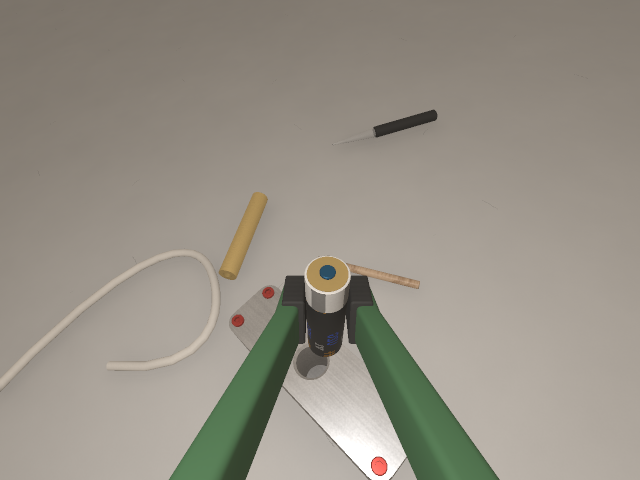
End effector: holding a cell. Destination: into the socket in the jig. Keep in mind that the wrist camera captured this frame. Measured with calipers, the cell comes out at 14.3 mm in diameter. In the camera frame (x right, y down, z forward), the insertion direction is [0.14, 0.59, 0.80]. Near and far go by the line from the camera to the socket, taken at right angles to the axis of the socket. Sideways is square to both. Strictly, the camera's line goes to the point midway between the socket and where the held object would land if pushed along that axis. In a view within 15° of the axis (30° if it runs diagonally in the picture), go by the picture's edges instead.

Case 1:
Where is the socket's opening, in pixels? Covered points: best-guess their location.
(311, 360)
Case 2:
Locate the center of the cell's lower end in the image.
(325, 340)
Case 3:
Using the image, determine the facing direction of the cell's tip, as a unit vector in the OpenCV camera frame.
[0.00, 0.63, 0.78]
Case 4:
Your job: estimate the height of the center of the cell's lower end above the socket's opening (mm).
19.9 mm
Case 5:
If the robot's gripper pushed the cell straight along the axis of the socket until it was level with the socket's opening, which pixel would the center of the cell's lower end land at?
(330, 356)
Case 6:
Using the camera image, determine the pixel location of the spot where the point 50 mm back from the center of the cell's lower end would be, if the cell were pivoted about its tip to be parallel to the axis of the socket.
(304, 280)
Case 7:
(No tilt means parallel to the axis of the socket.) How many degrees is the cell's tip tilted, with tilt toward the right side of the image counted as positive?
-8°
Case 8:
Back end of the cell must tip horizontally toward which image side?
Left
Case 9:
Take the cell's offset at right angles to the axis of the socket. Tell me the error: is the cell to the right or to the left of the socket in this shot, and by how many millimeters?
To the right, 8.9 millimeters
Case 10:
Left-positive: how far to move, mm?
8.9 mm
